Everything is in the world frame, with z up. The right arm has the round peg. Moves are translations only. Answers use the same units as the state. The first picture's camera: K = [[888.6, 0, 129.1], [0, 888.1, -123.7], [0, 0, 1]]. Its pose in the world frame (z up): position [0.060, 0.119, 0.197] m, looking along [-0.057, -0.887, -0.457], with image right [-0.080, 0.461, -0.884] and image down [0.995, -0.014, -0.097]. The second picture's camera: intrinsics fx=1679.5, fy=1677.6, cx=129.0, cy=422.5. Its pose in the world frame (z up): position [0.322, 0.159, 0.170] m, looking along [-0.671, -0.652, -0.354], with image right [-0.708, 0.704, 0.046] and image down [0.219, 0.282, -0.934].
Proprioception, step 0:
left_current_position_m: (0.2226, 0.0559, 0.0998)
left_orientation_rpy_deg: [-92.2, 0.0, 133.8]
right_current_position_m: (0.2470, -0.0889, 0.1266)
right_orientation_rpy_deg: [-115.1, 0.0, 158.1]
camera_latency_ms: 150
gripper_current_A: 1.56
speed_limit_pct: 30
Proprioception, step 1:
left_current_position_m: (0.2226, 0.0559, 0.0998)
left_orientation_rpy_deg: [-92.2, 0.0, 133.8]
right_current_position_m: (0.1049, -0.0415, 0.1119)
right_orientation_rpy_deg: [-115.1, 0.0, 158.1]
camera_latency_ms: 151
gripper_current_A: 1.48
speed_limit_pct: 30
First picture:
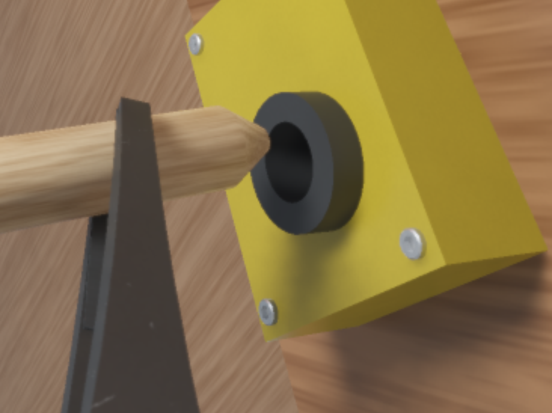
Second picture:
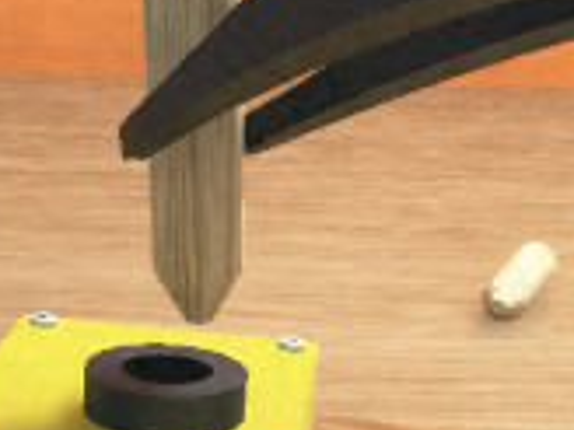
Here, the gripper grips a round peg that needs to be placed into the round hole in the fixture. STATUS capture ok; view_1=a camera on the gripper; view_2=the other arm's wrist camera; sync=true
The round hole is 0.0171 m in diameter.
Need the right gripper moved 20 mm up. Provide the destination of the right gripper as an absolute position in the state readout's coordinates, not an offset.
(0.1049, -0.0415, 0.1319)
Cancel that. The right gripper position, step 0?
(0.2470, -0.0889, 0.1266)
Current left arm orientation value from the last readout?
[-92.2, 0.0, 133.8]
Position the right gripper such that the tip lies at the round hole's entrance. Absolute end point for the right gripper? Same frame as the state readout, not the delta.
(0.1106, -0.0437, 0.1029)
